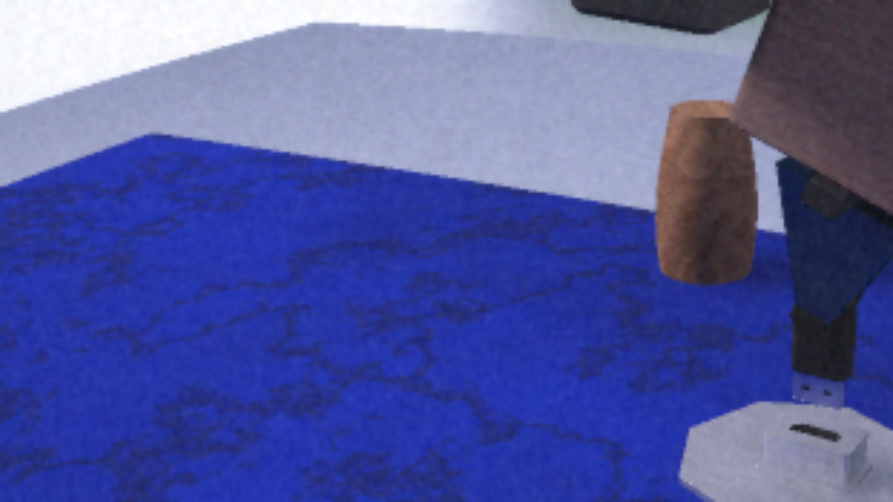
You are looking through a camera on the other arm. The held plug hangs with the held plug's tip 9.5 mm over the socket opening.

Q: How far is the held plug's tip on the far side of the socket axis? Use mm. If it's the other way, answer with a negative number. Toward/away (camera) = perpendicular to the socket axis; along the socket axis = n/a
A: 0
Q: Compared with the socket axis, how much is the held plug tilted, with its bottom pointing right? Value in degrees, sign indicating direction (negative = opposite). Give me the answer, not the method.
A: 0.0
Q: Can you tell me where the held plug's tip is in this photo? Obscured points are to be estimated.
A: (819, 401)
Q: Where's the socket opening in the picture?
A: (816, 431)
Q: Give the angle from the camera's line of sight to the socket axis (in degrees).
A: 60.6
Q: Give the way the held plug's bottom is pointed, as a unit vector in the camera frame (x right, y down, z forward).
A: [-0.01, 0.91, 0.42]
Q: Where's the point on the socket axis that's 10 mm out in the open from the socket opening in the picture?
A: (819, 399)
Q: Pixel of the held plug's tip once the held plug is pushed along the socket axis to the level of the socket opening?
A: (816, 431)
